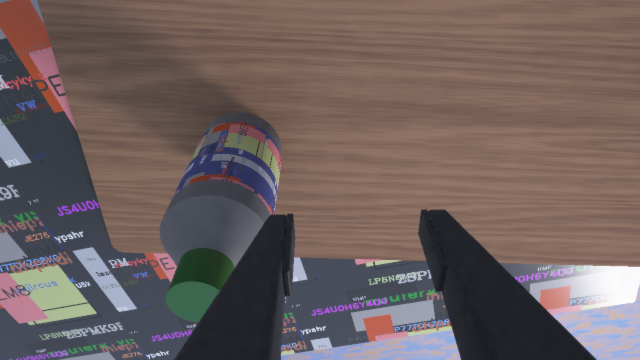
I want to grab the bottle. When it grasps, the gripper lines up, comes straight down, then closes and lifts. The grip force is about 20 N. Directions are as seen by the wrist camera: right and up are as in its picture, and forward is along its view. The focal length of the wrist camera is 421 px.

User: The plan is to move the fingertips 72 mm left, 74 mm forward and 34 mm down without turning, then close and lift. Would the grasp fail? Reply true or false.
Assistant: false
